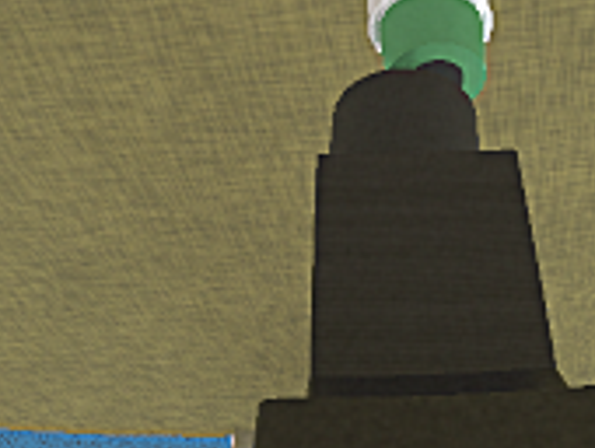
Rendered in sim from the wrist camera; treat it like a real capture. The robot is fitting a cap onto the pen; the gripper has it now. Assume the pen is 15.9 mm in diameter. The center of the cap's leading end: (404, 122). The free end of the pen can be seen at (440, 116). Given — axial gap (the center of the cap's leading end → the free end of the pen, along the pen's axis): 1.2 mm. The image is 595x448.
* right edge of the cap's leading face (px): (476, 117)
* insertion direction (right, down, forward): [-0.02, -0.70, 0.71]
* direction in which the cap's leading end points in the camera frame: [0.03, -0.63, 0.78]
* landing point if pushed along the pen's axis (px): (404, 115)
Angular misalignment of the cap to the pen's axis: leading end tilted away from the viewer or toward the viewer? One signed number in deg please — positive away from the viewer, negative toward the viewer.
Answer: 6
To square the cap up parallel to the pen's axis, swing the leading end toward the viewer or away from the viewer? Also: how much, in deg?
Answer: toward, 6°
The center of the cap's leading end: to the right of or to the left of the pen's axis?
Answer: left
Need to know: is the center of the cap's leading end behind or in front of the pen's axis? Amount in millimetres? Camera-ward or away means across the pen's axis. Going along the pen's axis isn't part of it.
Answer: in front, 0.8 mm
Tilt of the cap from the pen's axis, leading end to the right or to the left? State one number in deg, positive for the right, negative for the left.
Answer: 3
